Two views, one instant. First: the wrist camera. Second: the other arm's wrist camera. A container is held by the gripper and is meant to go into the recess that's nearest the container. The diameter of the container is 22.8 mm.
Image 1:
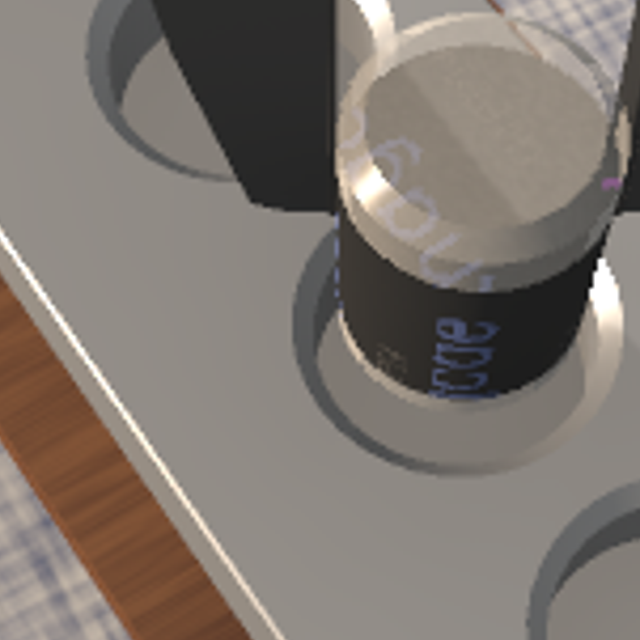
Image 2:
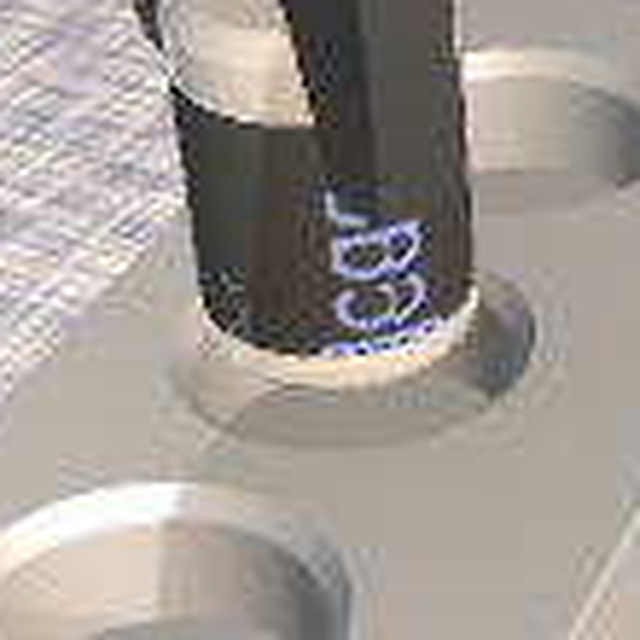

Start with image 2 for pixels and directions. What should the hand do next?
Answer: It's lined up and straight, so guide it straight in.
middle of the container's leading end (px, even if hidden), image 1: (458, 310)
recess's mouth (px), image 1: (457, 322)
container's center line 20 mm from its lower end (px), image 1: (474, 201)
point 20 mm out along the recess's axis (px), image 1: (472, 217)
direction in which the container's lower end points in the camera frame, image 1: [0.00, 0.35, 0.94]
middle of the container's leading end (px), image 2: (343, 326)
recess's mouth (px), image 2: (350, 339)
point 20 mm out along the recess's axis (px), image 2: (330, 131)
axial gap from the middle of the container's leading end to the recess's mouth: 1.6 mm
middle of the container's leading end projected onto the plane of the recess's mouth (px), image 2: (344, 341)
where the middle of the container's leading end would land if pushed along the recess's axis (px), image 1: (457, 317)
